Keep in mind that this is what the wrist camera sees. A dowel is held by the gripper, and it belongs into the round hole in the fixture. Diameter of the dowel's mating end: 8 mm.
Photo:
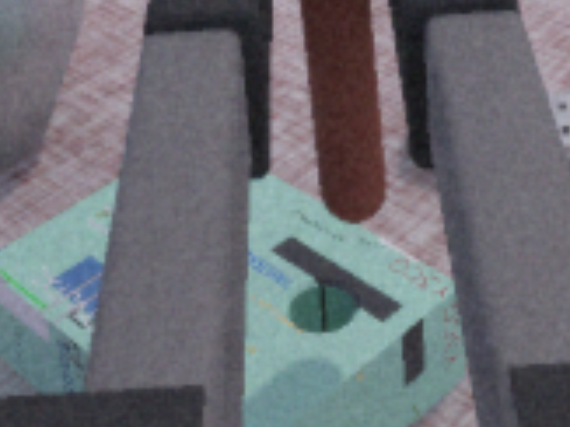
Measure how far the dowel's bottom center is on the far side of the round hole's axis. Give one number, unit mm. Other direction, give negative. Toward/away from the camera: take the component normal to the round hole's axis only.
-5
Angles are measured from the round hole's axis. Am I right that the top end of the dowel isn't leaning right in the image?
Yes
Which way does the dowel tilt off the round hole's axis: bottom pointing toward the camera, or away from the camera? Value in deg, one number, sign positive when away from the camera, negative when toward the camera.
0.1
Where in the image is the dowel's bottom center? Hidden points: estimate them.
[356, 215]
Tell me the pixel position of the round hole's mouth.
[321, 304]
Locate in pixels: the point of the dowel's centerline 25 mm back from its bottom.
[337, 29]
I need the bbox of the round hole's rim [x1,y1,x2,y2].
[287, 281, 354, 329]
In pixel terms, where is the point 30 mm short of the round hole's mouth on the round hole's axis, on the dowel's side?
[305, 95]
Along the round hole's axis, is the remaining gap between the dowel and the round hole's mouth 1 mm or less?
no
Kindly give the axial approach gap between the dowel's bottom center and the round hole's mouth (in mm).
16 mm
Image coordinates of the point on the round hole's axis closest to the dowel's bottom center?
[312, 194]
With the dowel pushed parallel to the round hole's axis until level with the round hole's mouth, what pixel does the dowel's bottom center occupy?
[363, 328]
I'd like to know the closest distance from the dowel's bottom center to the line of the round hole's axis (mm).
7 mm
